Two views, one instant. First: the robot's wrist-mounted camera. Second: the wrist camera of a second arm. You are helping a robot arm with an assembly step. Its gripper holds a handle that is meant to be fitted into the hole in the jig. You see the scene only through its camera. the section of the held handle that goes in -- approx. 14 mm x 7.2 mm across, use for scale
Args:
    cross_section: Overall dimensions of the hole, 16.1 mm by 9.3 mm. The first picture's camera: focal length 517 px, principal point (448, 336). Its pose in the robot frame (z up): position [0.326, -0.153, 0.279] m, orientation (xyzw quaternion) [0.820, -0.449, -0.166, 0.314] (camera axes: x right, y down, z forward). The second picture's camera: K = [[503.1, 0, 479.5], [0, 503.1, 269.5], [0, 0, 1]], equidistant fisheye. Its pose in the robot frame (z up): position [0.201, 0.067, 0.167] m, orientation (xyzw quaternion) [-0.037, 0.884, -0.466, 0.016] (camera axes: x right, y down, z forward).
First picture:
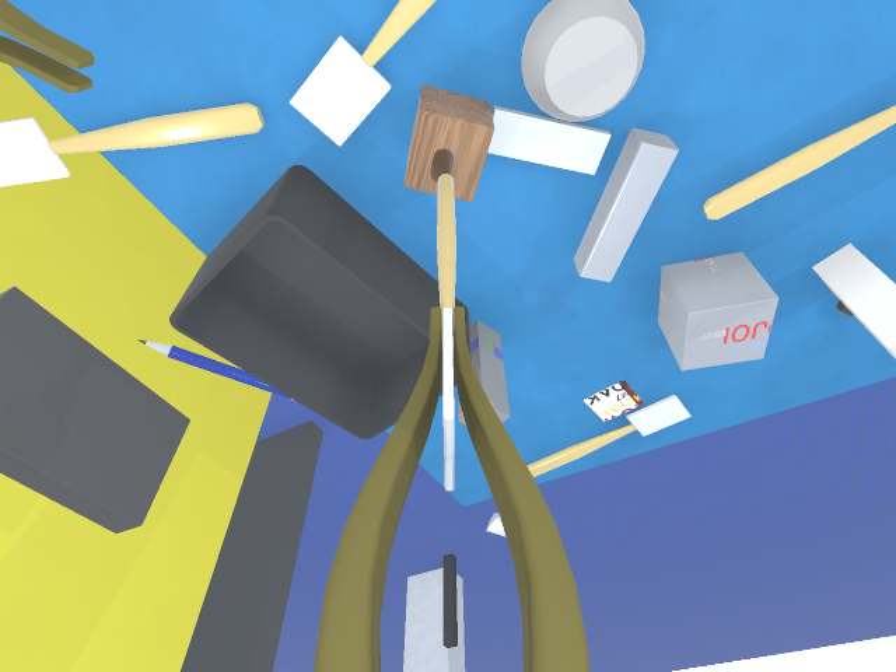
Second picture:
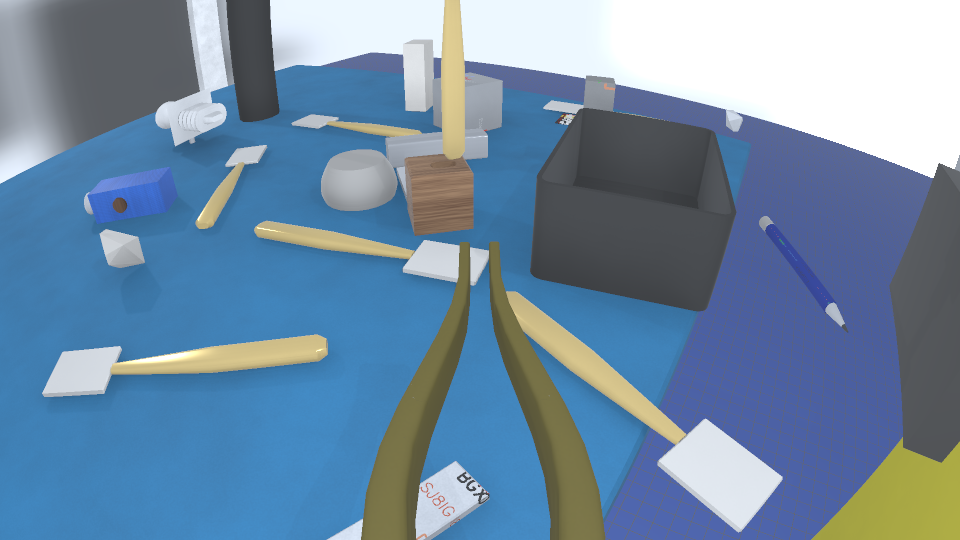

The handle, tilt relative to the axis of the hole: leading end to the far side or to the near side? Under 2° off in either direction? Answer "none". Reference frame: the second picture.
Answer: none

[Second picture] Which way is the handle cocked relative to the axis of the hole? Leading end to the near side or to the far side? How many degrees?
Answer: 0°

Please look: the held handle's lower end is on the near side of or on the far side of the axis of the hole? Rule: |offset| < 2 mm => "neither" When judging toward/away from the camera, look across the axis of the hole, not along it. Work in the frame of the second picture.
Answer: far side

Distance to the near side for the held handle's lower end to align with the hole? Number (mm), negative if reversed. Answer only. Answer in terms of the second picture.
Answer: 4.8

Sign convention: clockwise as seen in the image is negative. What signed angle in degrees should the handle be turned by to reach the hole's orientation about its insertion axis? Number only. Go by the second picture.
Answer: -14
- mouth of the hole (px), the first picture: (441, 166)
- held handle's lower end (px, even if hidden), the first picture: (445, 184)
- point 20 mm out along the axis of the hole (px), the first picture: (441, 185)
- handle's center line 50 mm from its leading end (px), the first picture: (446, 242)
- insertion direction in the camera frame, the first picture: [-0.01, -0.66, 0.75]
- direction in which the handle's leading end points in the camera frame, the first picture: [-0.01, -0.66, 0.75]
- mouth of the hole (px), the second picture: (443, 164)
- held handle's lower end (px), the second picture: (454, 157)
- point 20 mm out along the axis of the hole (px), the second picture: (442, 132)
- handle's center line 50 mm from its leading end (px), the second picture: (453, 75)
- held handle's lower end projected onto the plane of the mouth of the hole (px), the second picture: (454, 160)
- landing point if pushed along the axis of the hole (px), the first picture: (445, 182)
